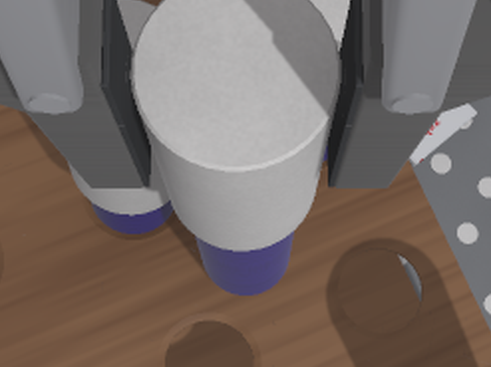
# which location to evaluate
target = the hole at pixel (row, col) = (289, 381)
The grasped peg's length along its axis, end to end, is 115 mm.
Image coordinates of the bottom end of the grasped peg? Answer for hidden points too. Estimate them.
(245, 254)
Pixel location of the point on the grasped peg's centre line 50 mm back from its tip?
(243, 202)
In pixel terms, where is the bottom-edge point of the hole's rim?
(382, 332)
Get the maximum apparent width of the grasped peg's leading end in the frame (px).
72 px
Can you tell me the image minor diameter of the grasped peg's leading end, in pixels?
70 px
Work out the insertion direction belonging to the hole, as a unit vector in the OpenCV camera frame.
[-0.11, 0.16, 0.98]
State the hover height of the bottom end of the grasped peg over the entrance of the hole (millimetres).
2 mm
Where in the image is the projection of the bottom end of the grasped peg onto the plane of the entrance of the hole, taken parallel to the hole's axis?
(245, 256)
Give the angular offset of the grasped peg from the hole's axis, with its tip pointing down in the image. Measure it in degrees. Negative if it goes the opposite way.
-1
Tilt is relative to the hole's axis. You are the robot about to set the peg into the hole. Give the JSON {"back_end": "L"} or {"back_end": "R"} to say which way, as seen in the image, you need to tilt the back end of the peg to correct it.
{"back_end": "R"}
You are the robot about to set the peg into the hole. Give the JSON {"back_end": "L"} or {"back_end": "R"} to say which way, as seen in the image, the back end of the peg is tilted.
{"back_end": "L"}
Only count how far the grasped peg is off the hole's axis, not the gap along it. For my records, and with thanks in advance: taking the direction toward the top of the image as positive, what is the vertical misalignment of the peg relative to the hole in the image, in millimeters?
+8 mm
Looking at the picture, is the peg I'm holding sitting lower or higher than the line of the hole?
higher
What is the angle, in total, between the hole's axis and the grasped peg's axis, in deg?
6°
